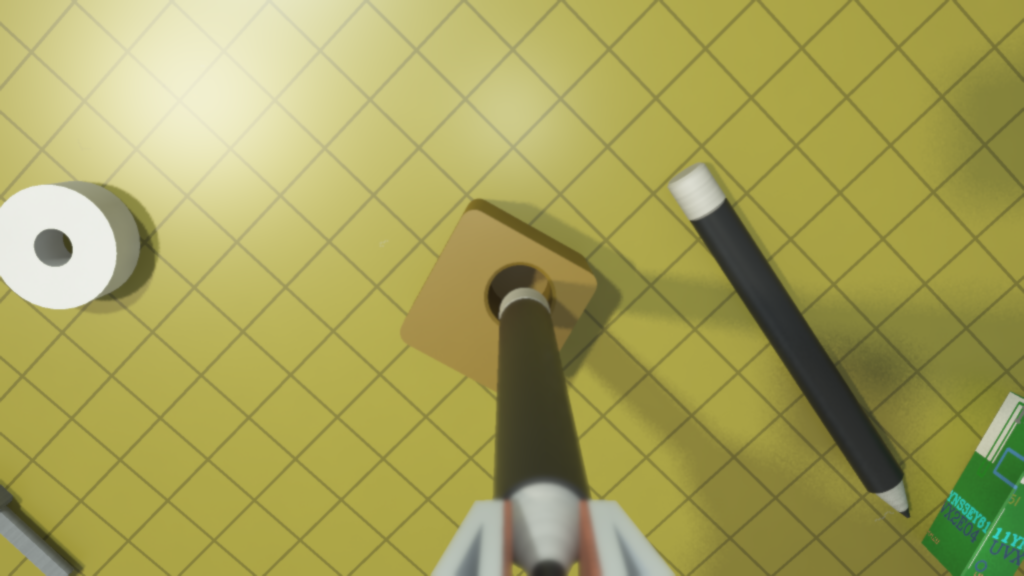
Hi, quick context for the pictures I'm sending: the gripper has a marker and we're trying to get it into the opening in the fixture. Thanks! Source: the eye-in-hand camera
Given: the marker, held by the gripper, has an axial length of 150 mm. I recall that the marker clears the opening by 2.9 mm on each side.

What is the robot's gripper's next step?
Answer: It's lined up and straight, so push it straight in.
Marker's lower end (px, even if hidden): (524, 311)
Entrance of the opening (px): (520, 297)
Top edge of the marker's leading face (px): (524, 290)
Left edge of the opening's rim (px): (487, 297)
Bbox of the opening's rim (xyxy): [487, 265, 552, 329]
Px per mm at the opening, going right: 3.3
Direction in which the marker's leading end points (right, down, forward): [-0.01, -0.20, 0.98]
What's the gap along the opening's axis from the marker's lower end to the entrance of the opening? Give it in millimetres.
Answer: Hard to tell from nearly end-on: probably 0 to 25 mm. A side view would settle it.
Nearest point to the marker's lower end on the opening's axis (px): (520, 309)
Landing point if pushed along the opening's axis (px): (523, 299)
